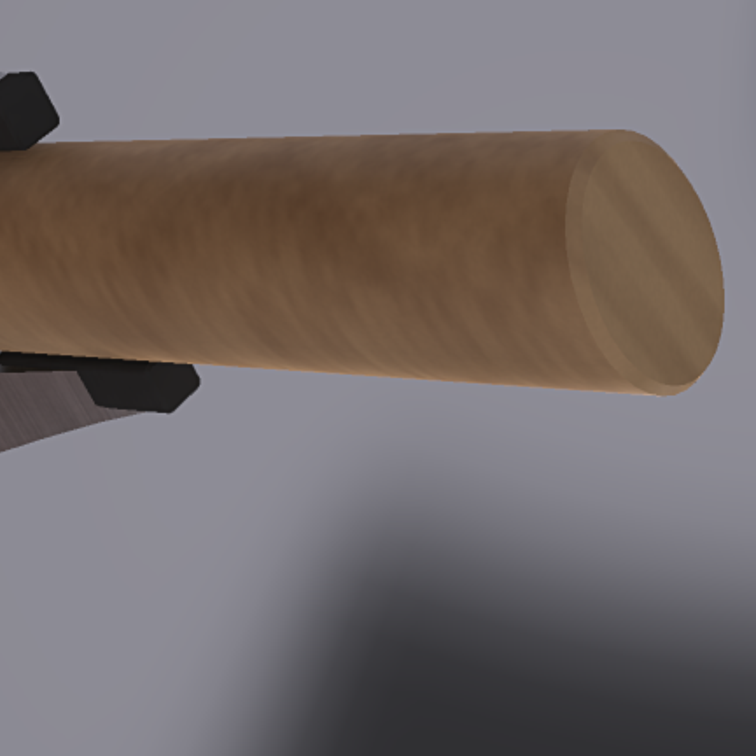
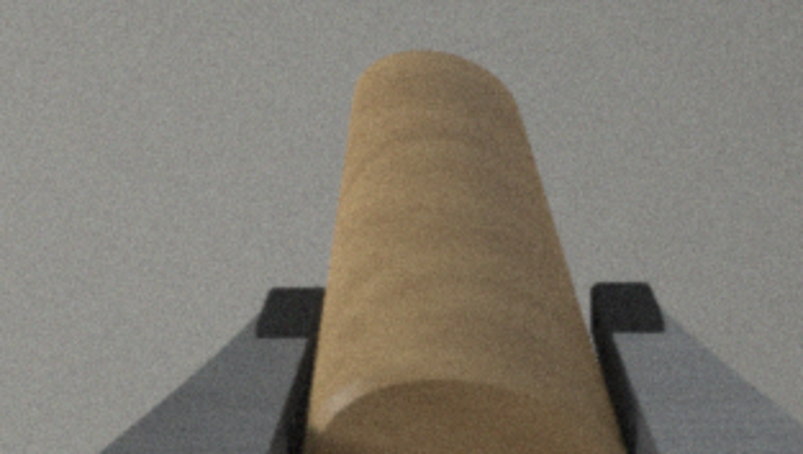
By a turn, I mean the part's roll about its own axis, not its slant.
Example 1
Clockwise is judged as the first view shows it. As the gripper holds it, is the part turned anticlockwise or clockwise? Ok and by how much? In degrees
anticlockwise, 20°
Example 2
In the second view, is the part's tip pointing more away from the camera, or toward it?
away
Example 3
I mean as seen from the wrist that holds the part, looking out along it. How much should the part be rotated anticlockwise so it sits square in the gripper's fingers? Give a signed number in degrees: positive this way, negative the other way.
20
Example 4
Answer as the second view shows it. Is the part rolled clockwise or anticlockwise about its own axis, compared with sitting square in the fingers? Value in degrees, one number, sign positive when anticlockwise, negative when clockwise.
-20
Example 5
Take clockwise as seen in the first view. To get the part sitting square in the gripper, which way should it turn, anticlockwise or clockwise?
clockwise
